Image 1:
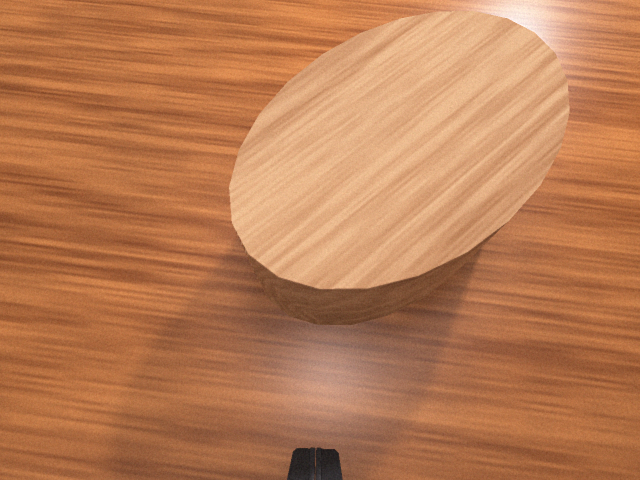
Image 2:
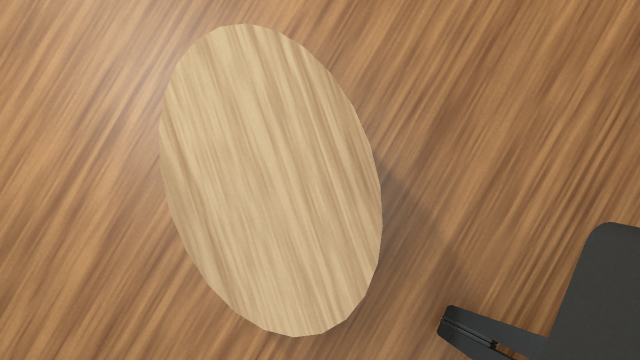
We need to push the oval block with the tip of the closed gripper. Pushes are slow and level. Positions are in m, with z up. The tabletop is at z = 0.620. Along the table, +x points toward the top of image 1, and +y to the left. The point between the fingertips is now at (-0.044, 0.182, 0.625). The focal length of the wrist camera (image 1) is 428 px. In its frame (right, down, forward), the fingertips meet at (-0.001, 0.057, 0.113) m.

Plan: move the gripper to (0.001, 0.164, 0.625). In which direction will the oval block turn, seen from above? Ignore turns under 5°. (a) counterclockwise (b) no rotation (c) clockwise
b
